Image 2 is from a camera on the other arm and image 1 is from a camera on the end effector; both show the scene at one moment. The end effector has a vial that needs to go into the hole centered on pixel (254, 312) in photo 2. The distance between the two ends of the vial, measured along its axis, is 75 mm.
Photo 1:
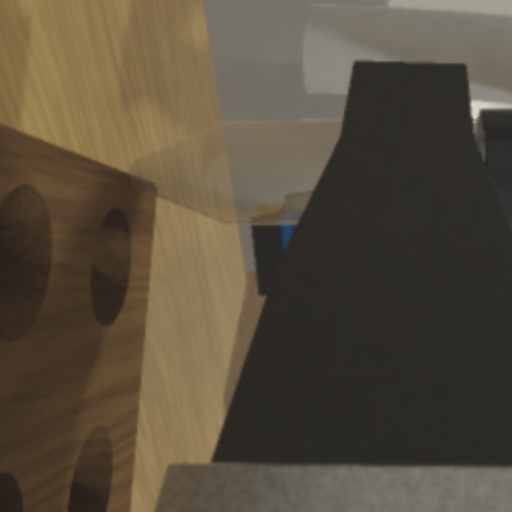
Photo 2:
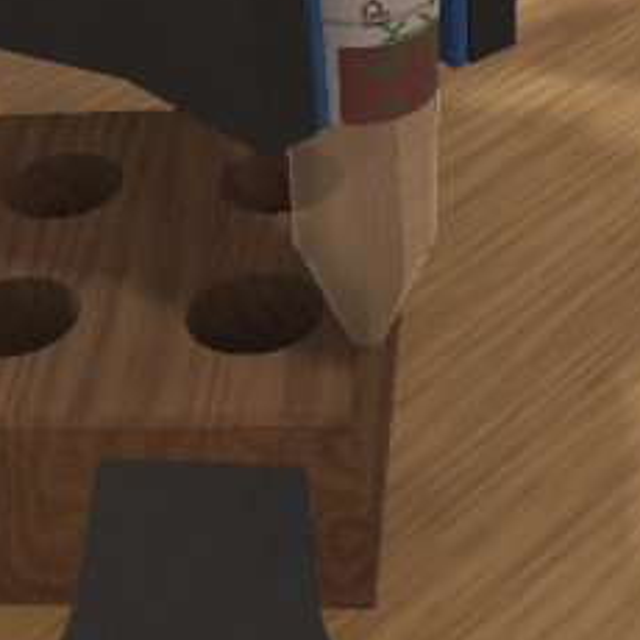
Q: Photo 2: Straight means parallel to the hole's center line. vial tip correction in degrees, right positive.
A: 2
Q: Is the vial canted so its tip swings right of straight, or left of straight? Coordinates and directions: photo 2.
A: Left
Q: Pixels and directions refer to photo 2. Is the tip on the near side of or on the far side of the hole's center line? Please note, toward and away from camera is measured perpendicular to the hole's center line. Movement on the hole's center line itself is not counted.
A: near side
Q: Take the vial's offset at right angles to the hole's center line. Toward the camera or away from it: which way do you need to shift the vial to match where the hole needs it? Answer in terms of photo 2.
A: Away
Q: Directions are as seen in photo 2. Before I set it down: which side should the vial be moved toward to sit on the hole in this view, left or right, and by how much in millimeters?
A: Left, 14.9 millimeters
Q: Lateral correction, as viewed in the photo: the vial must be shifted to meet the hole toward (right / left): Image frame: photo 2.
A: Left
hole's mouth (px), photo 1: (112, 266)
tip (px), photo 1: (133, 173)
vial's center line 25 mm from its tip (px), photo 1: (280, 172)
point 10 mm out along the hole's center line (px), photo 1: (174, 267)
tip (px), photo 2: (367, 335)
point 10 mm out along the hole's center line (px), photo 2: (246, 251)
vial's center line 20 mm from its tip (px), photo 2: (364, 207)
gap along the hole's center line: 0.2 mm
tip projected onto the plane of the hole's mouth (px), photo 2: (367, 337)
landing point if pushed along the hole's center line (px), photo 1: (132, 173)
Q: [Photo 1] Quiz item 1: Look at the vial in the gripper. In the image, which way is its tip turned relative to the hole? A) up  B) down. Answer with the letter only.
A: B
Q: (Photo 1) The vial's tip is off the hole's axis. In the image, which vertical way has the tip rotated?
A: Down
